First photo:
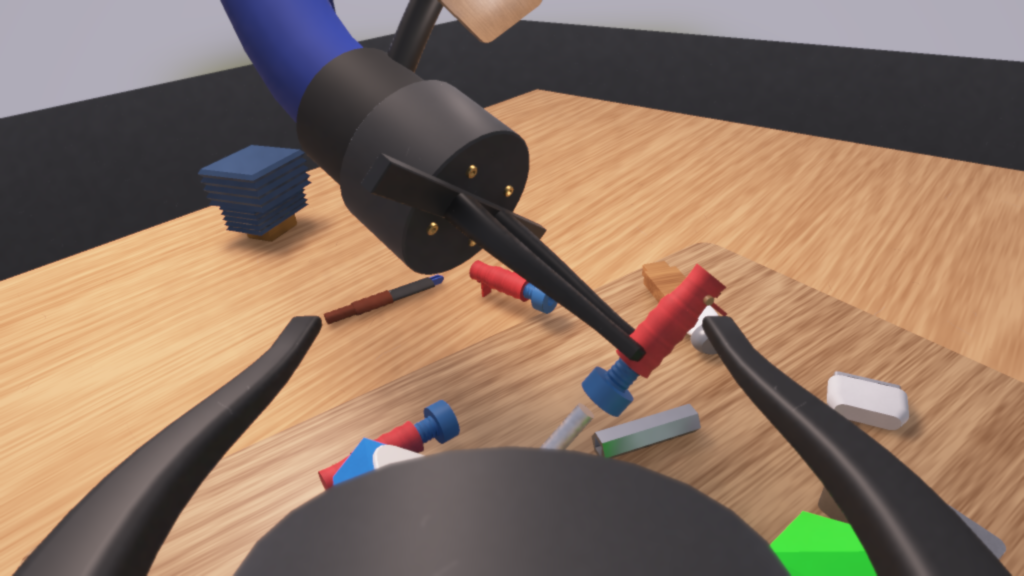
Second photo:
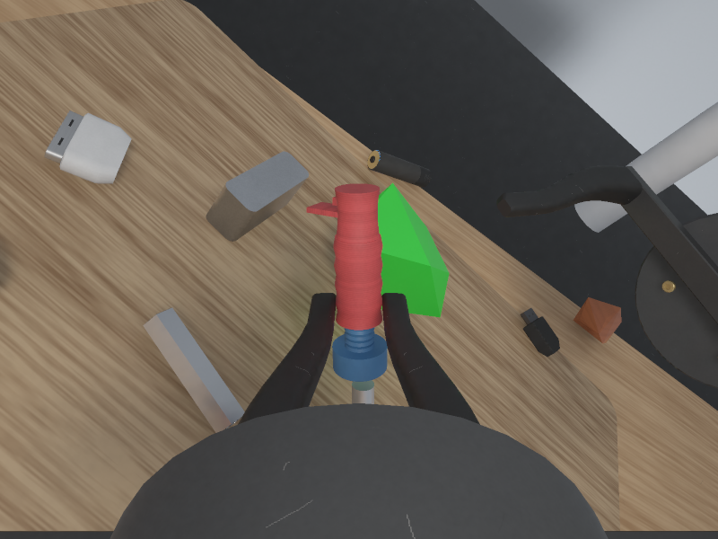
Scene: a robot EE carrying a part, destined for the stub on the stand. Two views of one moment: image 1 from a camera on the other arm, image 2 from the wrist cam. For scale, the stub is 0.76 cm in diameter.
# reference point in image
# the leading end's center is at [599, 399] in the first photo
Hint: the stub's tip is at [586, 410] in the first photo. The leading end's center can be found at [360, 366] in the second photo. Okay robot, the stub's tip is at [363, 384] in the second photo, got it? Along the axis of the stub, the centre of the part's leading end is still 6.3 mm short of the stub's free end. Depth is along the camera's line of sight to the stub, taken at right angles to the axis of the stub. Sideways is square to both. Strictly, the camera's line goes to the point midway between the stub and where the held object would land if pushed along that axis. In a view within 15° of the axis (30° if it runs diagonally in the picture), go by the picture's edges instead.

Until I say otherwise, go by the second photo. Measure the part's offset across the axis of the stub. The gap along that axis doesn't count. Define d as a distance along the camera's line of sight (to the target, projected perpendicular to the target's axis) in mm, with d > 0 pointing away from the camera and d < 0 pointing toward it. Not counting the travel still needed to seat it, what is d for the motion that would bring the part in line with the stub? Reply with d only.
-0.9
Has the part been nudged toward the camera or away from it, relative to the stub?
Away from it
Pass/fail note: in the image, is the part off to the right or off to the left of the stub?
Off to the left
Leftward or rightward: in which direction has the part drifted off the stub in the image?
Leftward
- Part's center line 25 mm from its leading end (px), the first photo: [644, 349]
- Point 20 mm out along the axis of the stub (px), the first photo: [621, 370]
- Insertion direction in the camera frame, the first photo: [-0.61, 0.76, 0.22]
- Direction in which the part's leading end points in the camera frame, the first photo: [-0.62, 0.76, 0.21]
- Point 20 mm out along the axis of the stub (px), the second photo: [363, 331]
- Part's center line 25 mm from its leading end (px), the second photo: [358, 298]
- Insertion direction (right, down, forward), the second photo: [0.00, 0.93, 0.38]
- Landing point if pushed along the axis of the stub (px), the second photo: [360, 382]
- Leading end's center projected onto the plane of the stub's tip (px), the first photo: [588, 411]
